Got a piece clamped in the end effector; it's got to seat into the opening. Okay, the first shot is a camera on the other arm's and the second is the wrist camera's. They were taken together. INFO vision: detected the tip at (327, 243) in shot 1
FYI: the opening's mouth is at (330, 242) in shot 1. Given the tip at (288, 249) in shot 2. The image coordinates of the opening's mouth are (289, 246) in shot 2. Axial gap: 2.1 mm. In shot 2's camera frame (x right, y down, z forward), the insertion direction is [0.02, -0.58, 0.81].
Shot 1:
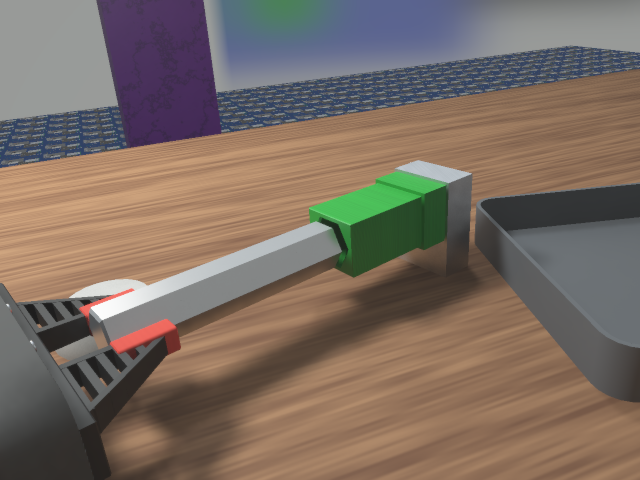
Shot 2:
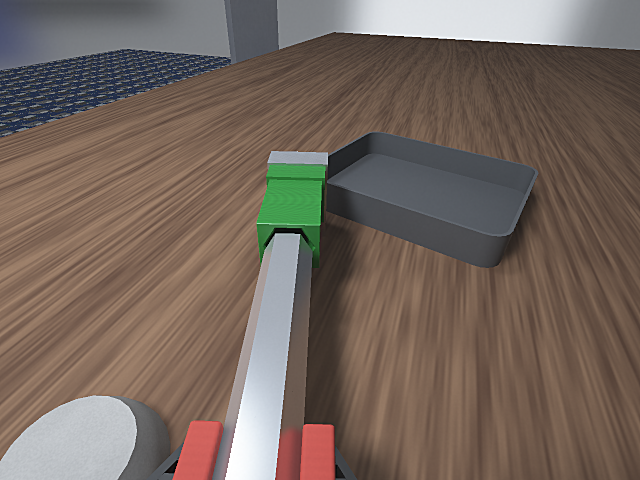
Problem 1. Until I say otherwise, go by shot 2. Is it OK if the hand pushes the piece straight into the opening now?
Yes. It's lined up and straight, so slide it straight in.
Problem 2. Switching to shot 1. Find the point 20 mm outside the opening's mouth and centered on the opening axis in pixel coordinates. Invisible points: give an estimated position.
(299, 254)
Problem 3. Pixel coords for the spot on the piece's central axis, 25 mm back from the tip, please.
(288, 259)
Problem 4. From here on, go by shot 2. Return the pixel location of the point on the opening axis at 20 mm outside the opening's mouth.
(285, 270)
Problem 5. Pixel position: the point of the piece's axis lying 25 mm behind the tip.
(284, 280)
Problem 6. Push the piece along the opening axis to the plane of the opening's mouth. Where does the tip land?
(289, 247)
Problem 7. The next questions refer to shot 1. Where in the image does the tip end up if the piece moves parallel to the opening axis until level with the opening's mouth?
(330, 242)
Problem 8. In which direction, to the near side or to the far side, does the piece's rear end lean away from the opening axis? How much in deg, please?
0°
